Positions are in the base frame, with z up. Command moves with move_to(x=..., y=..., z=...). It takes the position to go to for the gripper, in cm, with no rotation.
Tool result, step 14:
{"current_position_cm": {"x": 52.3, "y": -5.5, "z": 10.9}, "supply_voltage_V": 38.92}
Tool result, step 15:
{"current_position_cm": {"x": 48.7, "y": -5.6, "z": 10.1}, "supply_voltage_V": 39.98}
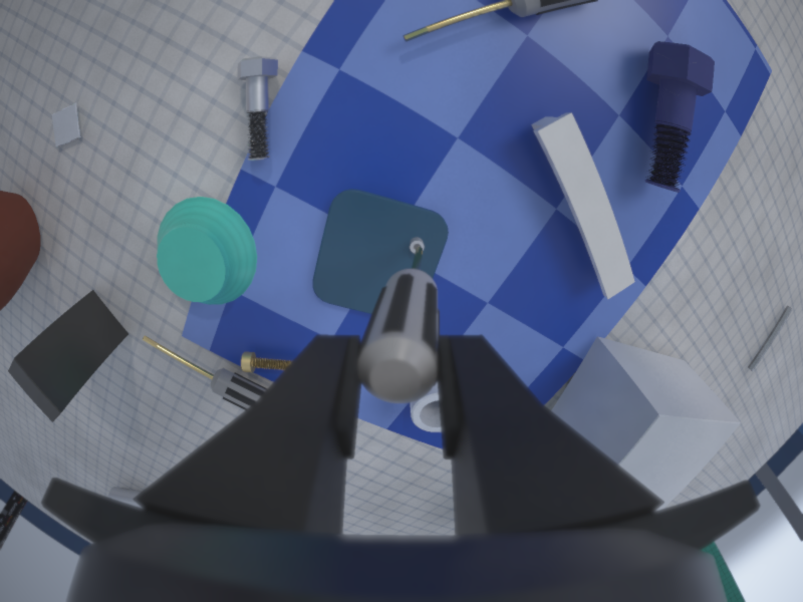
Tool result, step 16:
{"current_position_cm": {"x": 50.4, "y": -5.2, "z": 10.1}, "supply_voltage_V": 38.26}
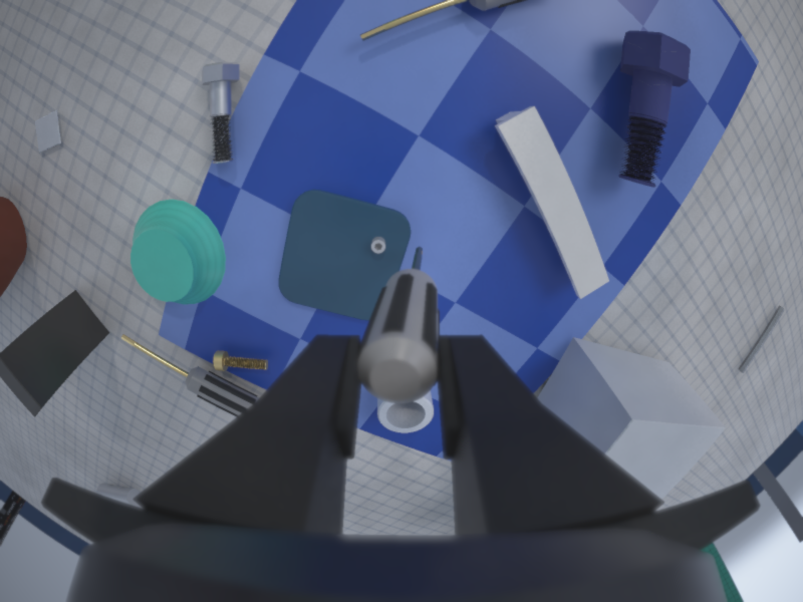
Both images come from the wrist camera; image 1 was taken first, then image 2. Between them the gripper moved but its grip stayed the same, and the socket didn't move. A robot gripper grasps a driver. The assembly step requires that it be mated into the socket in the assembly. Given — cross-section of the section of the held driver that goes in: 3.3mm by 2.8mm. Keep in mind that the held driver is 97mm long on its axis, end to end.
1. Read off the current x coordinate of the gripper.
50.4 cm

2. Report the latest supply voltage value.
38.26 V

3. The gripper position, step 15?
{"x": 48.7, "y": -5.6, "z": 10.1}

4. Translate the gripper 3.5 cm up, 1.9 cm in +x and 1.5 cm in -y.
move_to(x=52.3, y=-6.7, z=13.6)
